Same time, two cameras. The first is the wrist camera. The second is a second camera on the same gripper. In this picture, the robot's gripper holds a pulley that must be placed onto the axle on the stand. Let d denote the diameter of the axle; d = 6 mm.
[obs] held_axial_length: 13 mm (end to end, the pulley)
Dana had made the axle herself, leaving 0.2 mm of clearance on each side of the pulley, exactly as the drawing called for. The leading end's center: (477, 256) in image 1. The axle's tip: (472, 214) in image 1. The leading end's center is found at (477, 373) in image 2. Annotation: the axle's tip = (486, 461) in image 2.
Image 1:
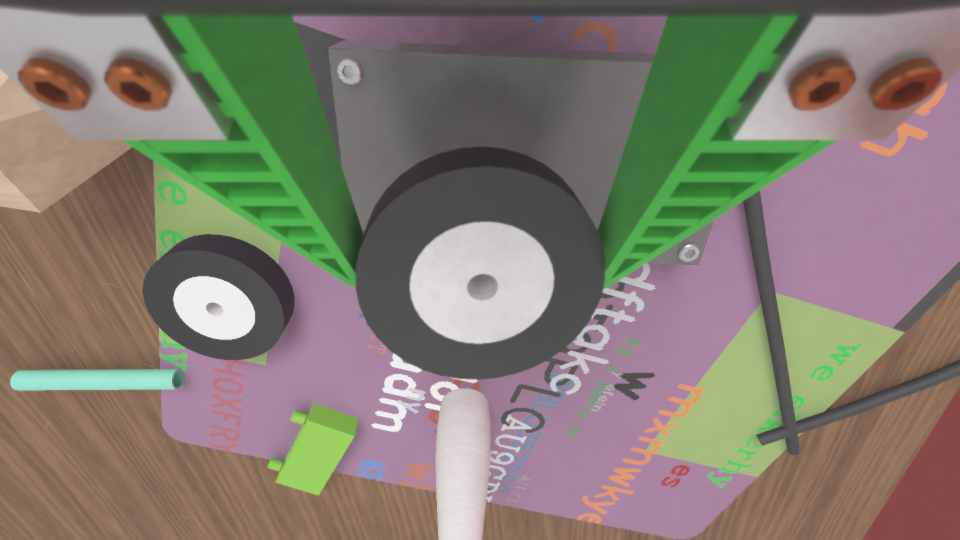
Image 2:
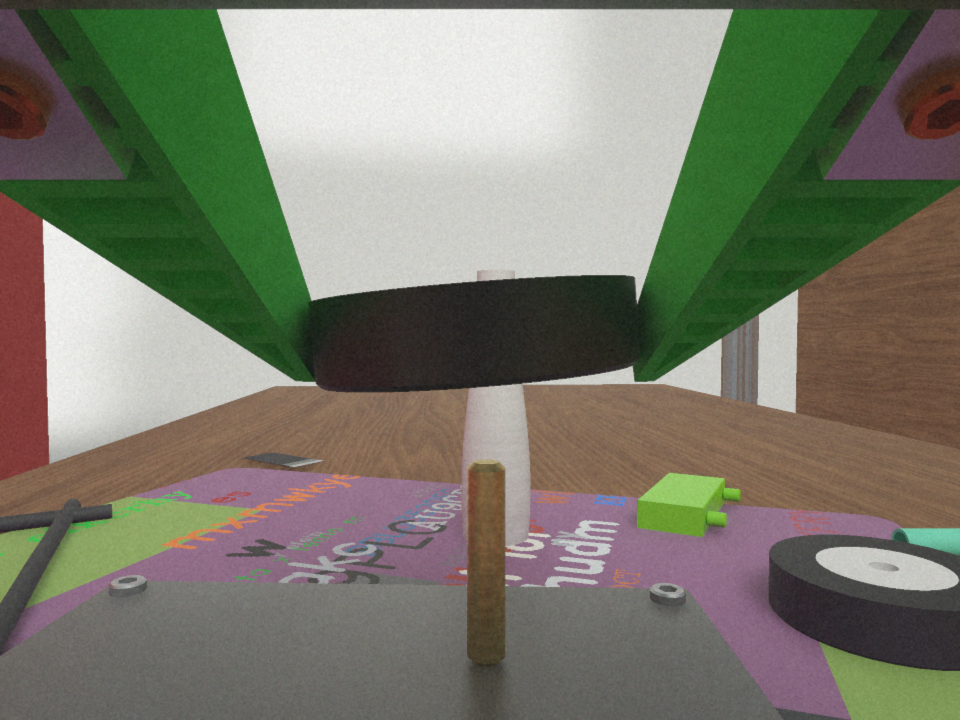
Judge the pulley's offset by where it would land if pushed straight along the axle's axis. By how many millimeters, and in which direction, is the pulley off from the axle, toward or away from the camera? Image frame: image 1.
4.0 mm away from the camera
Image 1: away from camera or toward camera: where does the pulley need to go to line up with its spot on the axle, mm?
toward camera, 4.0 mm
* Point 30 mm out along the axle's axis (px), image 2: (486, 266)
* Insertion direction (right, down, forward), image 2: [0.00, 1.00, 0.04]
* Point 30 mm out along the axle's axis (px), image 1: (470, 281)
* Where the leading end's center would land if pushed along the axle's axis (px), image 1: (478, 229)
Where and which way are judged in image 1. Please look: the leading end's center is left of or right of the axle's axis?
Right
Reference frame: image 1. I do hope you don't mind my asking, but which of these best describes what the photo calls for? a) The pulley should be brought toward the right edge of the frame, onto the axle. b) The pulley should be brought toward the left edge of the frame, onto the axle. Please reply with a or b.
b
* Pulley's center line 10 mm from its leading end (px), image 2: (473, 310)
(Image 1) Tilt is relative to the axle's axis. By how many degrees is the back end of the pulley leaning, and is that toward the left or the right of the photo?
4.4°, toward the right.
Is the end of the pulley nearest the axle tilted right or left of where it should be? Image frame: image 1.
left
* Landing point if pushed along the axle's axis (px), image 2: (477, 456)
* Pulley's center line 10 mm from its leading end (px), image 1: (481, 279)
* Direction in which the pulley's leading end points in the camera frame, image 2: [0.08, 1.00, 0.05]
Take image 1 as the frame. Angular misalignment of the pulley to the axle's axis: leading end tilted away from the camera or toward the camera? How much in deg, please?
Away, 0.8°
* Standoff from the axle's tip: 13.5 mm
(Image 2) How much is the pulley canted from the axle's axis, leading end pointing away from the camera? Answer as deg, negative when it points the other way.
0.7
